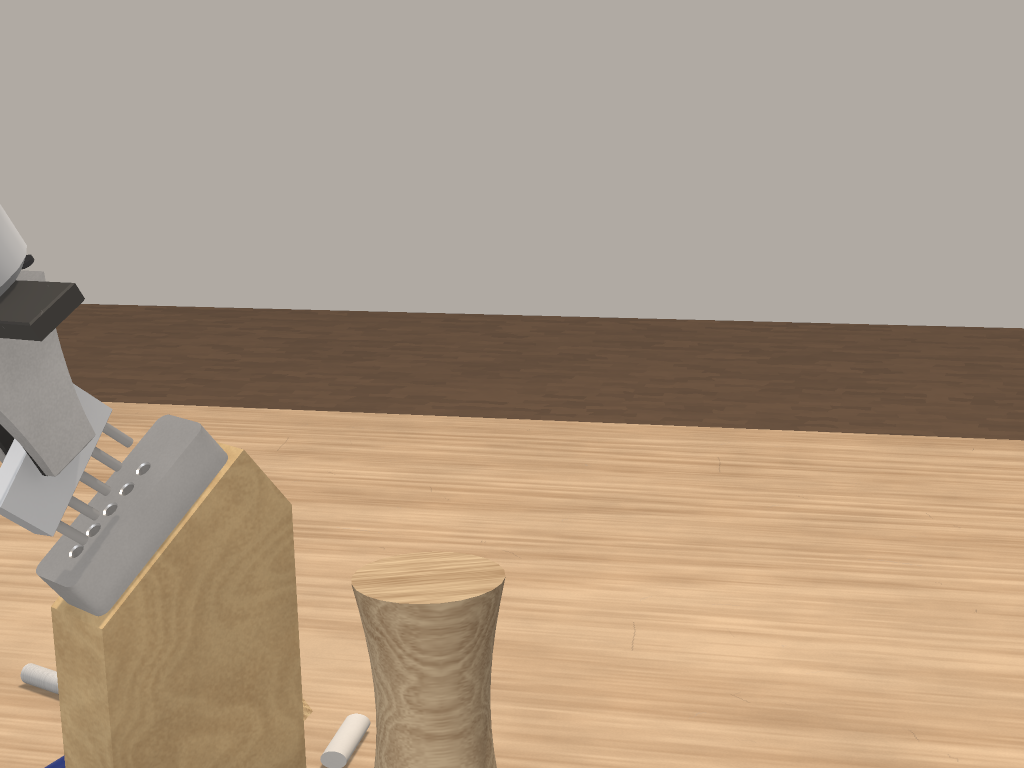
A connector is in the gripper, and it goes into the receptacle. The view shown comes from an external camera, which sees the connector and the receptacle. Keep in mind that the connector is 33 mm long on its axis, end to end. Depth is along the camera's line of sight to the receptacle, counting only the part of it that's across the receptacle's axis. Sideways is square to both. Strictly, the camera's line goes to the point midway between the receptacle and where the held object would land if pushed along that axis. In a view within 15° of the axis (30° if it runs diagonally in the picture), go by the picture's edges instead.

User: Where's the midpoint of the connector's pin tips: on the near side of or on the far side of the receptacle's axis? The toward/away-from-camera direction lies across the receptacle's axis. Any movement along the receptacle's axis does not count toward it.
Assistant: near side
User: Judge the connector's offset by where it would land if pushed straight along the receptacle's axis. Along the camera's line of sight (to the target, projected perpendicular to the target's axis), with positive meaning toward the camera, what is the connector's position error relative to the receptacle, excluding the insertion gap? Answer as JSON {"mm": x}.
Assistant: {"mm": 6}
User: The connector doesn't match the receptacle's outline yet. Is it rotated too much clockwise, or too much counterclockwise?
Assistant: It's rotated too much counterclockwise.
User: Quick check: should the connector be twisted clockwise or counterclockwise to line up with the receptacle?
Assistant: clockwise
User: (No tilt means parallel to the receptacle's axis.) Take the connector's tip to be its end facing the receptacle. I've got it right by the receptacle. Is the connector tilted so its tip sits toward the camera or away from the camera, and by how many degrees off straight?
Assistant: Tip away from the camera, 2.8°
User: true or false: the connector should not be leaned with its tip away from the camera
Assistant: true
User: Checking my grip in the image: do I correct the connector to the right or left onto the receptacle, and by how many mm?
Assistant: Left, 3 mm
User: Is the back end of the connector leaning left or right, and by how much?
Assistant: Left, 12.0°
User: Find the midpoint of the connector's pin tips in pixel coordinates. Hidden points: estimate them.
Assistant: [107, 491]
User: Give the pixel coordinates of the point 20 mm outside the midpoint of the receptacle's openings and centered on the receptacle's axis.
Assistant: [69, 468]
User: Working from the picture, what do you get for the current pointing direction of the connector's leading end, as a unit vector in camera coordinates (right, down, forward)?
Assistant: [0.56, 0.48, 0.67]
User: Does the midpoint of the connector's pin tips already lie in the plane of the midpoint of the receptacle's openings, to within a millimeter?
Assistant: no
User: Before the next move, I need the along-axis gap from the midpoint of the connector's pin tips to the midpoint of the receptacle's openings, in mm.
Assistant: 9
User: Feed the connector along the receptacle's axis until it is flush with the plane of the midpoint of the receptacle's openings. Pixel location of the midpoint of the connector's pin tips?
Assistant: [125, 509]
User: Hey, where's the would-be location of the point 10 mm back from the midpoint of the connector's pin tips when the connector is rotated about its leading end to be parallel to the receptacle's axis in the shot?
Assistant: [86, 470]
